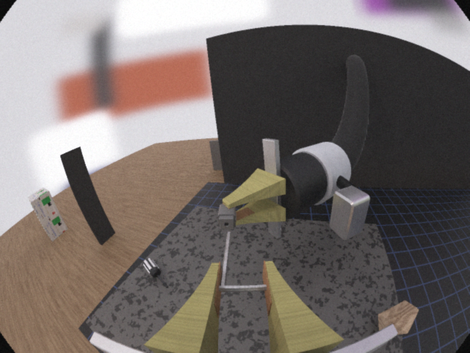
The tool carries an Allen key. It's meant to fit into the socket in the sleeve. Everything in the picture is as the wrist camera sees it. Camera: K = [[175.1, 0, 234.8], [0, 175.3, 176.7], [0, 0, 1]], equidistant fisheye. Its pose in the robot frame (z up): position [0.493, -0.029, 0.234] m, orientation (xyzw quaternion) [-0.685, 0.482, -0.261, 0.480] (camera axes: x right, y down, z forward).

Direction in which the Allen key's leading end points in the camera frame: [0.02, -0.17, 0.99]
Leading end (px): (229, 233)
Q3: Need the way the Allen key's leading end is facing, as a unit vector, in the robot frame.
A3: [0.89, 0.39, -0.25]
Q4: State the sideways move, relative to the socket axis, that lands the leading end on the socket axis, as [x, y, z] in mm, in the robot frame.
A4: [-1.1, 2.5, 0.1]
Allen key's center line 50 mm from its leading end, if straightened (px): (225, 286)
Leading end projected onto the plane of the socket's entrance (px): (229, 224)
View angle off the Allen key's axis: 28.2°
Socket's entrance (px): (226, 224)
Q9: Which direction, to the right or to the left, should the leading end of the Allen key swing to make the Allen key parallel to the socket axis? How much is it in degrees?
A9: Left, 1.5°
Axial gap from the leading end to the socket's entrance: 12.0 mm
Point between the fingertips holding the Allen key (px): (242, 269)
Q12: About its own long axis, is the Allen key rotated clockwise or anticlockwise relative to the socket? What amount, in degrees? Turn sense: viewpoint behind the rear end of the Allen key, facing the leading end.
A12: Can't tell exactly from this view: probably between 11.0° clockwise and 63.0° anticlockwise. A closer look or another angle would help.
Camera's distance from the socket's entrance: 14.5 cm
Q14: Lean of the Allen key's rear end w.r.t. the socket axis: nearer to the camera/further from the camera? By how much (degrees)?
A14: Nearer, 8.6°
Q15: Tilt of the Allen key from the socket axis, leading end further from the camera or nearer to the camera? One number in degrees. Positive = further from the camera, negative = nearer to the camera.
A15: 8.6
